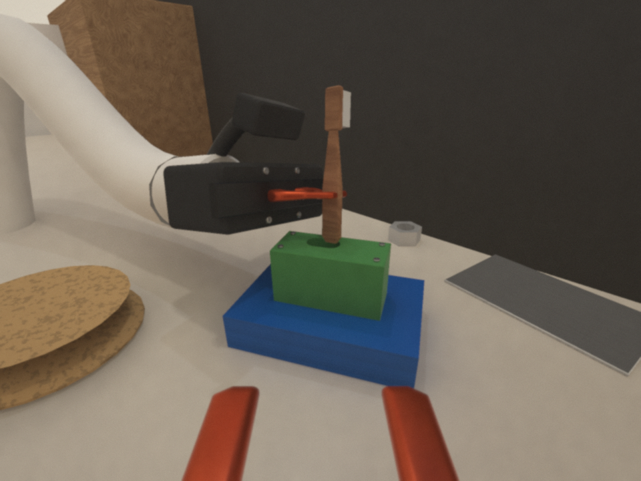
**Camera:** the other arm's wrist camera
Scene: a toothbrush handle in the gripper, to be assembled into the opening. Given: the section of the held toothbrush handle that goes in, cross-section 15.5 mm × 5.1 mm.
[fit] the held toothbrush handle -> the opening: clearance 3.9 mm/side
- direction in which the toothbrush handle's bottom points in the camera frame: [-0.01, 0.98, 0.20]
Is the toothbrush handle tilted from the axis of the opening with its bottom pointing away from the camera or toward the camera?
toward
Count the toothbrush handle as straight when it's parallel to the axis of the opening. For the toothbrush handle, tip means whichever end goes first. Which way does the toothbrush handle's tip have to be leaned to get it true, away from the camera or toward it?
Away
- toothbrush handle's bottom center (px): [331, 242]
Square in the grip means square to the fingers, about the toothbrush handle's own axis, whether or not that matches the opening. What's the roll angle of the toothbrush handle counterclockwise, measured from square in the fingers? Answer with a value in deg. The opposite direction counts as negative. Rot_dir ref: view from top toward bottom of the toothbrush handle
-8
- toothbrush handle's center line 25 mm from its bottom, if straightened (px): [331, 207]
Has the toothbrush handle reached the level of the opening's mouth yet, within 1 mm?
yes
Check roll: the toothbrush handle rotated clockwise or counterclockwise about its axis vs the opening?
clockwise
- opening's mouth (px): [323, 242]
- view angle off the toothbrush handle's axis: 78 degrees
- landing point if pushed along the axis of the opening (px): [331, 243]
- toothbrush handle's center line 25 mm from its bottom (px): [332, 205]
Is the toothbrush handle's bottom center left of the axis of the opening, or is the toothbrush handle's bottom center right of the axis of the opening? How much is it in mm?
5 mm right
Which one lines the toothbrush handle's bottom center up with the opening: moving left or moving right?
left
